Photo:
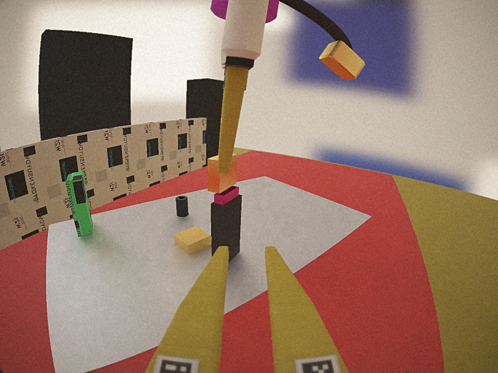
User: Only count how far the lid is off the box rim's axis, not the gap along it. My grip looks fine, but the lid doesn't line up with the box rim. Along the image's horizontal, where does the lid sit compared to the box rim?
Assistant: To the left of it.
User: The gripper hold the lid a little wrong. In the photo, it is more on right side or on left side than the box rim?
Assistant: Left side
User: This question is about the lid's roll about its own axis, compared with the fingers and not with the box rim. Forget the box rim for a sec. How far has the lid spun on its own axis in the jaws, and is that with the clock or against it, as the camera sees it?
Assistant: 30 degrees with the clock
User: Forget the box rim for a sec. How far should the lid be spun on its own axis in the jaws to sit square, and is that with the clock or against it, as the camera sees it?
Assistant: 30 degrees against the clock
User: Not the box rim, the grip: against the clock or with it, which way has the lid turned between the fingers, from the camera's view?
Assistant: with
